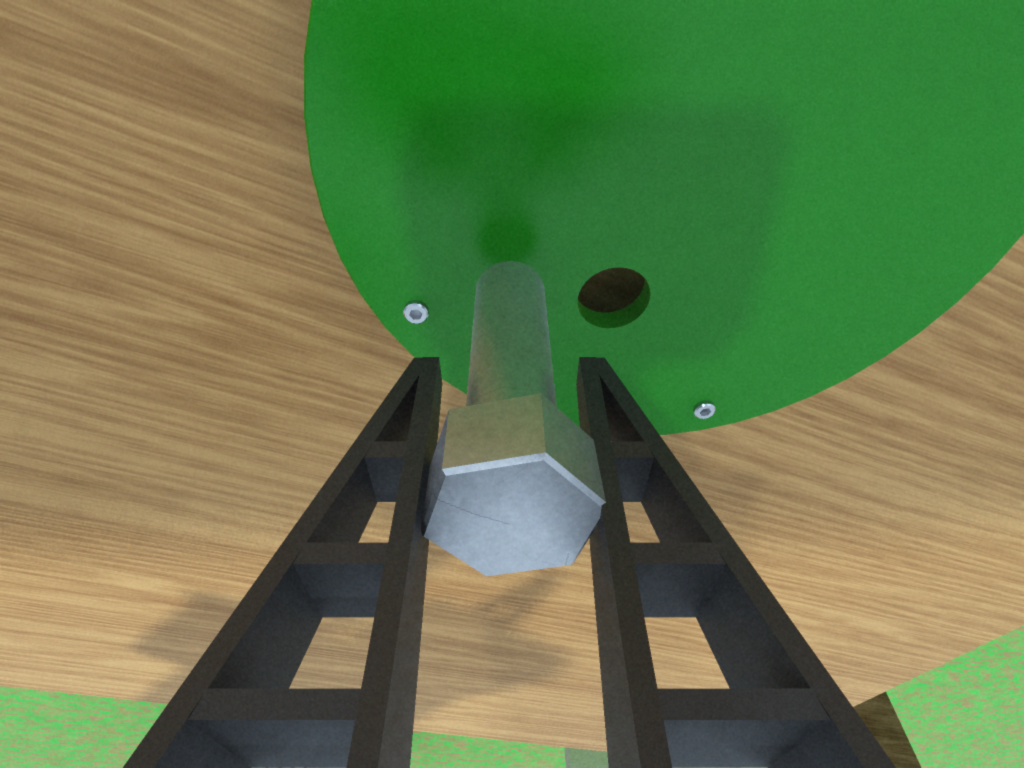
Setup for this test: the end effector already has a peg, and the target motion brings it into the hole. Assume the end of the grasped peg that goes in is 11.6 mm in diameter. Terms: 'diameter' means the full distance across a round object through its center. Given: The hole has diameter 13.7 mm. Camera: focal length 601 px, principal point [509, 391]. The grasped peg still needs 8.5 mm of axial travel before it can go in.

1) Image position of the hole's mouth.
[613, 299]
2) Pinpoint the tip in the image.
[510, 292]
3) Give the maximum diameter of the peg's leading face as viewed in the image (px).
69
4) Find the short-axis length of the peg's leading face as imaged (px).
61
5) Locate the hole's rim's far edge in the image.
[616, 327]
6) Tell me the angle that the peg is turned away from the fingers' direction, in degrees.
8
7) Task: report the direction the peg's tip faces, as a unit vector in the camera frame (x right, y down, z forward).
[0.00, -0.62, 0.79]
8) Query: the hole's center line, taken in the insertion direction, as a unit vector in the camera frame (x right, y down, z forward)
[-0.03, -0.68, 0.73]
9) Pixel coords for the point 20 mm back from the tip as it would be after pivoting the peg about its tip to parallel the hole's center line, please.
[514, 370]
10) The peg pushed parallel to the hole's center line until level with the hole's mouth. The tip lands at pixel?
[508, 265]
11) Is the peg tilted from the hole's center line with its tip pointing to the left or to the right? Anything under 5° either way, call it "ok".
ok
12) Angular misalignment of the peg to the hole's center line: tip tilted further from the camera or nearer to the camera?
further
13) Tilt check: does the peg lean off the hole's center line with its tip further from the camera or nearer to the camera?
further
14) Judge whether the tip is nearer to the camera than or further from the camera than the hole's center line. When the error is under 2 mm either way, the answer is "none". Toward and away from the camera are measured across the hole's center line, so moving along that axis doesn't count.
nearer
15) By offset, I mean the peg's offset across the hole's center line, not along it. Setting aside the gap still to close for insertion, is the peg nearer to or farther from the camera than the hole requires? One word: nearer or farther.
nearer
